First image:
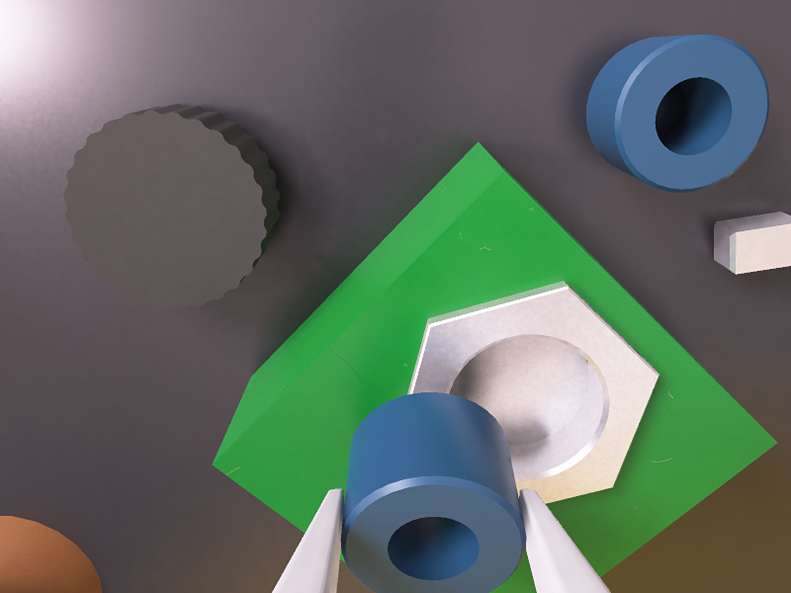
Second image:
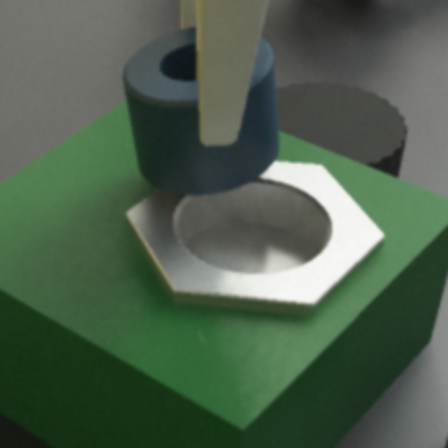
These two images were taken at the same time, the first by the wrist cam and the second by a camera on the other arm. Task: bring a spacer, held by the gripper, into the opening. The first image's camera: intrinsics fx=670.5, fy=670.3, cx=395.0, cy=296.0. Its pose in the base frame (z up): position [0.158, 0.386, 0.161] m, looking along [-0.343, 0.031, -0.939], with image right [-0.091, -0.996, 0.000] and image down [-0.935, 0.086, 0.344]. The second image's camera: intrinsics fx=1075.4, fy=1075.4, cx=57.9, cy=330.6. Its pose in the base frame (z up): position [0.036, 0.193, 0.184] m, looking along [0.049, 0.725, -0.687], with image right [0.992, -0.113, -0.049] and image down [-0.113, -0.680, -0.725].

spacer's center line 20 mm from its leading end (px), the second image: [197, 71]
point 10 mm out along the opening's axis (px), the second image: [256, 183]
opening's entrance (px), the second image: [252, 223]
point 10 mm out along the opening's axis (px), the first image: [535, 438]
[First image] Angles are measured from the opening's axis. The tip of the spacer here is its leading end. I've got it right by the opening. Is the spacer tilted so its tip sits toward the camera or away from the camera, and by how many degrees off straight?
Tip toward the camera, 8°
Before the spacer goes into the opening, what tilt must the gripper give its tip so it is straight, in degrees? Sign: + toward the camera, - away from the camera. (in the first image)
-8°
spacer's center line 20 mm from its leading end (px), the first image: [432, 538]
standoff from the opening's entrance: 5.0 mm
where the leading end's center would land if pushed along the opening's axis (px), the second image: [206, 171]
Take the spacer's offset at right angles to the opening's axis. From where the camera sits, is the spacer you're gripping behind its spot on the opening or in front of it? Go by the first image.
Behind
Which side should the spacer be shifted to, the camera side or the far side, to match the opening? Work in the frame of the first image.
The camera side, 2.7 mm.
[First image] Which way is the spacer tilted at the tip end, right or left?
Right
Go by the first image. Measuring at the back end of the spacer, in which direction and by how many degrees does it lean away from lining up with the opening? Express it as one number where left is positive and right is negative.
+3°
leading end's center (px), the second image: [207, 152]
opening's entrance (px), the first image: [525, 410]
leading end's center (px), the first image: [429, 456]
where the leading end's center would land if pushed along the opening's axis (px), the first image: [427, 442]
